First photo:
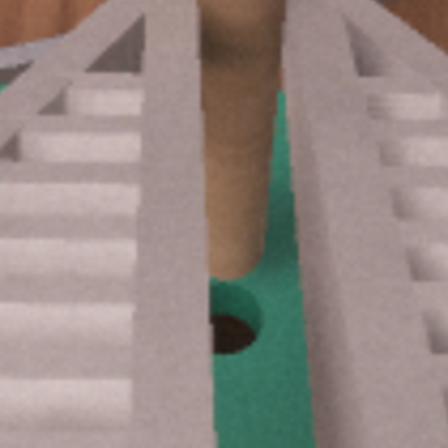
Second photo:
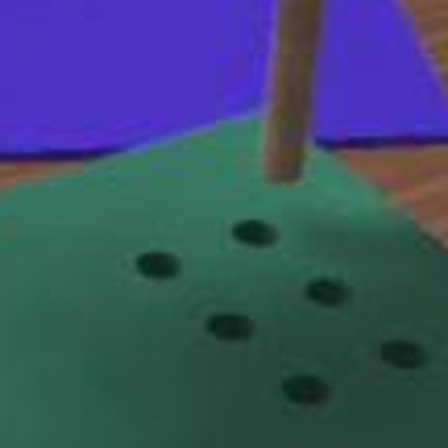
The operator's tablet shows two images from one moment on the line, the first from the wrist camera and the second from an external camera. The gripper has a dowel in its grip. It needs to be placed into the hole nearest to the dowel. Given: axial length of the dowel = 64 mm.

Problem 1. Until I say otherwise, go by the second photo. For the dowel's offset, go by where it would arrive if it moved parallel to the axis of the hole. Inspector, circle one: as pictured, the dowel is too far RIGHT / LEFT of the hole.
Right

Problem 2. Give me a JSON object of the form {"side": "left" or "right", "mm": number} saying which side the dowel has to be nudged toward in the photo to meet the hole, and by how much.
{"side": "left", "mm": 2.2}

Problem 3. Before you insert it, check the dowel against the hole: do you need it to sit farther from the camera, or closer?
Closer

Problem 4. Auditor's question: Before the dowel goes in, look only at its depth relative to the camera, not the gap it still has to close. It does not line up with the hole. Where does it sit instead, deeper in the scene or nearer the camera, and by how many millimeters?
Deeper in the scene, 1.9 mm

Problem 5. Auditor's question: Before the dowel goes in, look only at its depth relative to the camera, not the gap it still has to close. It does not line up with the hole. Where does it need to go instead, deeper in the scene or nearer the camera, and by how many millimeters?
Nearer the camera, 1.9 mm
